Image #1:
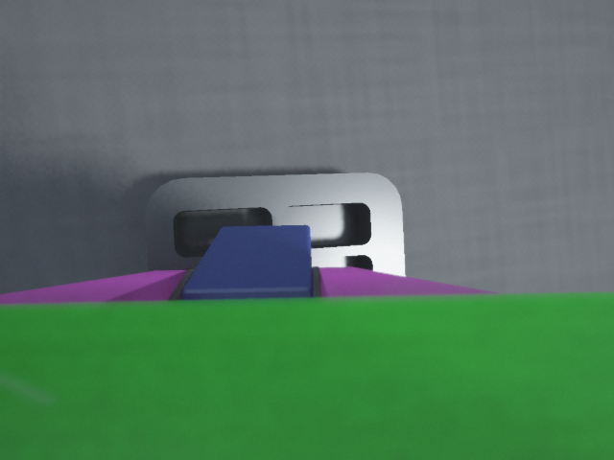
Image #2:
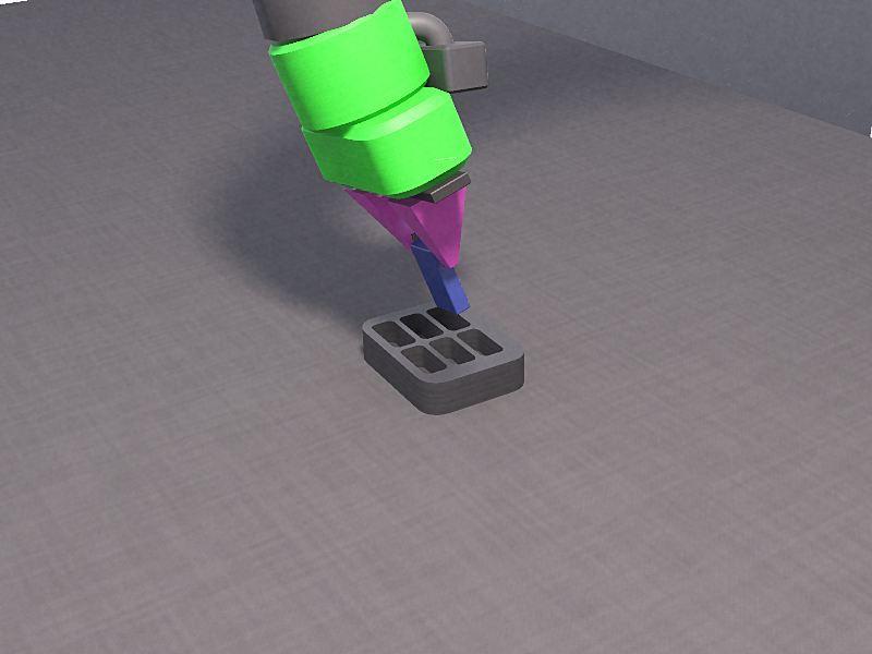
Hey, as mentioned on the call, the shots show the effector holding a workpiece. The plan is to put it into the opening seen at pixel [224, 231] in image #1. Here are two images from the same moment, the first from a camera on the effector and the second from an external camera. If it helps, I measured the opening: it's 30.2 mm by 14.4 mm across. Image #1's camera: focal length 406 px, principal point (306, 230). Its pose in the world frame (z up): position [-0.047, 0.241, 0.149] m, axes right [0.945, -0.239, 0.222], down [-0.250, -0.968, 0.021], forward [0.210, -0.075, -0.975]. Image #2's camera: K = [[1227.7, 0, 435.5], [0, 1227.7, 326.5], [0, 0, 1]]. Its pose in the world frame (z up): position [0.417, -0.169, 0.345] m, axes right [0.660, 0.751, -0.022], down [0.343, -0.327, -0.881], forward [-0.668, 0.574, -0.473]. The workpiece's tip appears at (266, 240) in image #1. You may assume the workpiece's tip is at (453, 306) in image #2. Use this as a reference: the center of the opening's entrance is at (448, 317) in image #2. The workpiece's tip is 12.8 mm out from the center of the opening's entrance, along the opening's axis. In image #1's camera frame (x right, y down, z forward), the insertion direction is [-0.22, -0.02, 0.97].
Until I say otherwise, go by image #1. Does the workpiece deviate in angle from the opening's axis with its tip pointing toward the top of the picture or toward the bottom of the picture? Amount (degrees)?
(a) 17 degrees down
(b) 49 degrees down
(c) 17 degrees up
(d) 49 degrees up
c
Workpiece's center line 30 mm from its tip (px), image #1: (253, 287)
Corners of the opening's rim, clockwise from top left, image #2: (423, 310), (445, 304), (473, 325), (451, 331)
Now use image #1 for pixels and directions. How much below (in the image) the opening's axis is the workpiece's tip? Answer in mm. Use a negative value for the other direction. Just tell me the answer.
2.3
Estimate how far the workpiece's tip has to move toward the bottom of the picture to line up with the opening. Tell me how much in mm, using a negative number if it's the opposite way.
-2.3
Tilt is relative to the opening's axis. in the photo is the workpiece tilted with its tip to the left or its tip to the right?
right
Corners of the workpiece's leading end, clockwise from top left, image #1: (222, 227), (308, 226), (308, 253), (224, 255)
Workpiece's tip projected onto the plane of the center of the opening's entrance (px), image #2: (453, 327)
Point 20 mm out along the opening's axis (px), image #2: (447, 286)
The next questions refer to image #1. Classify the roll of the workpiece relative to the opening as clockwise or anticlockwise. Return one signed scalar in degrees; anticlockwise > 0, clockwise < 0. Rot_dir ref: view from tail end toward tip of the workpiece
0
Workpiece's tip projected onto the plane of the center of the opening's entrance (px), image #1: (261, 239)
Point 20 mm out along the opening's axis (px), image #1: (226, 233)
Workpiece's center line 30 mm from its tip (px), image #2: (433, 260)
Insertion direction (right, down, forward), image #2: [0.02, 0.88, 0.47]
